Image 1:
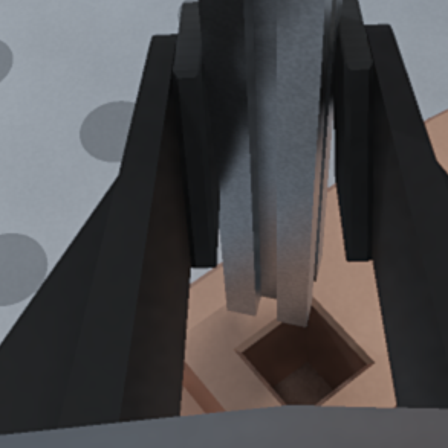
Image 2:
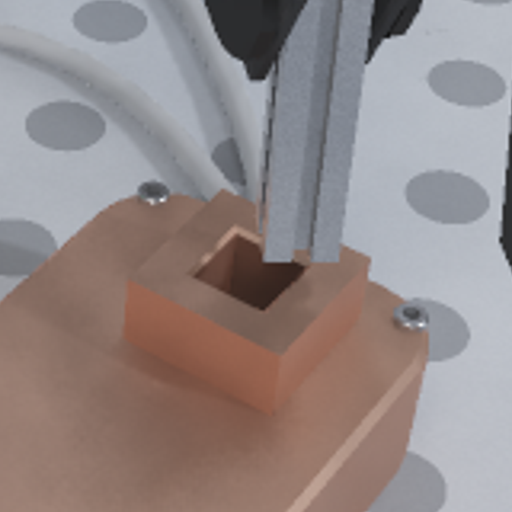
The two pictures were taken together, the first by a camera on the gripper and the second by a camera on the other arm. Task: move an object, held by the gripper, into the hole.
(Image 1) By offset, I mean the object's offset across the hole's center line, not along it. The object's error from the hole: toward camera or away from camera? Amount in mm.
Away from camera, 5.5 mm.

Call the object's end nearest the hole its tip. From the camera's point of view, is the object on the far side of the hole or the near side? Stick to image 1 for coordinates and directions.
The far side

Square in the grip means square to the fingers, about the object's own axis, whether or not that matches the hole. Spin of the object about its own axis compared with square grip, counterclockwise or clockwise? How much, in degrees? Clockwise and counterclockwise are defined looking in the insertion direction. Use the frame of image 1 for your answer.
15 degrees clockwise

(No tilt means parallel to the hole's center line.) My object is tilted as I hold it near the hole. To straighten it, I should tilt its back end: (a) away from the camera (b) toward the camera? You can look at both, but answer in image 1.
a

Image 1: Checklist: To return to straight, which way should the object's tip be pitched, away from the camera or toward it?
The tip should be pitched 2° toward the camera.

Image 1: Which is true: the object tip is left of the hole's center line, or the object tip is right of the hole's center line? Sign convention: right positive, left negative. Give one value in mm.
-3.7

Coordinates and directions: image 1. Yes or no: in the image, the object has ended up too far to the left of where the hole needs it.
Yes
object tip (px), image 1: (275, 283)
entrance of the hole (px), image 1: (304, 356)
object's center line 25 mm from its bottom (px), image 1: (275, 179)
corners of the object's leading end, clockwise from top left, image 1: (245, 241), (322, 256), (306, 327), (226, 310)
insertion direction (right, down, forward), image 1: [0.03, 0.57, 0.82]
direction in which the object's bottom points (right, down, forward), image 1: [0.02, 0.54, 0.84]
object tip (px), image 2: (296, 238)
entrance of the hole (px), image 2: (250, 268)
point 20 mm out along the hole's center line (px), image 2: (264, 158)
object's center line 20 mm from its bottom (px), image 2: (309, 118)
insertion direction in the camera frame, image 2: [-0.02, 0.75, 0.66]
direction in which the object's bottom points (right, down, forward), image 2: [0.00, 0.77, 0.63]
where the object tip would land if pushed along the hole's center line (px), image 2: (288, 290)
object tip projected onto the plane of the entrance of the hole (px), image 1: (276, 317)
